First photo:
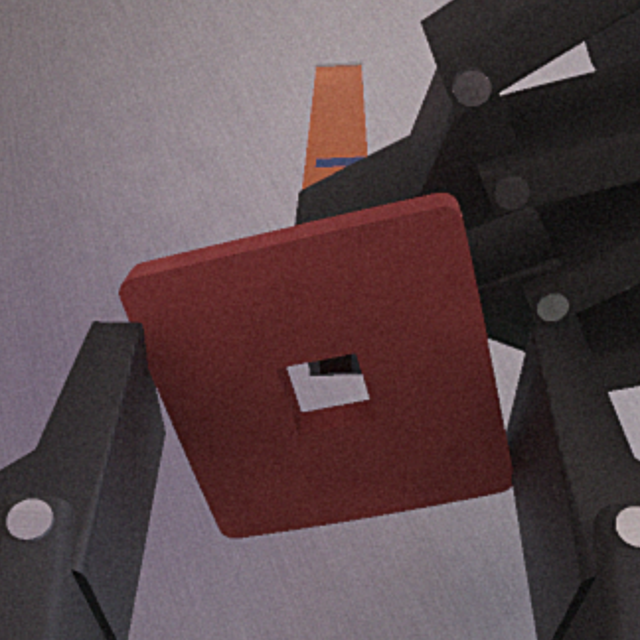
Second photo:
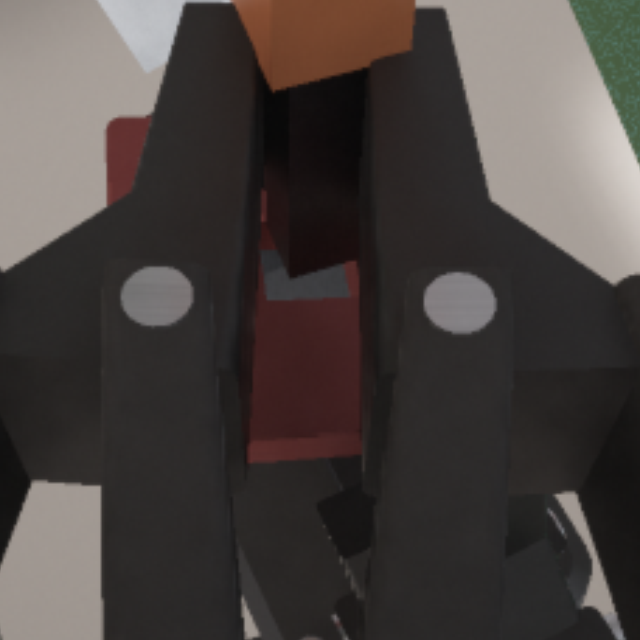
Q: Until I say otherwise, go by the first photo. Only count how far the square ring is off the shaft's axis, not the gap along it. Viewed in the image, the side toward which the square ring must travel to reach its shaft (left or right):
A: Right
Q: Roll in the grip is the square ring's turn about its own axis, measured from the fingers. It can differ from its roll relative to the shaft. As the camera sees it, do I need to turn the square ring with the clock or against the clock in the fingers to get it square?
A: with
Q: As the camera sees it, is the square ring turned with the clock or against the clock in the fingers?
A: against
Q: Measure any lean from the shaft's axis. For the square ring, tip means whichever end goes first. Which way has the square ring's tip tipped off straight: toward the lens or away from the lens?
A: Away from the lens, by 6.4°.
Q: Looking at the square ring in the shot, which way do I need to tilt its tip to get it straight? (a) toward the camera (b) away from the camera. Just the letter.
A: a
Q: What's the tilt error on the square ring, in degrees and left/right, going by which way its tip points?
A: 2.2° right
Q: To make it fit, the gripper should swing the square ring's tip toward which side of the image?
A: Left
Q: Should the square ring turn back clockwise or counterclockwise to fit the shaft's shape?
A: clockwise
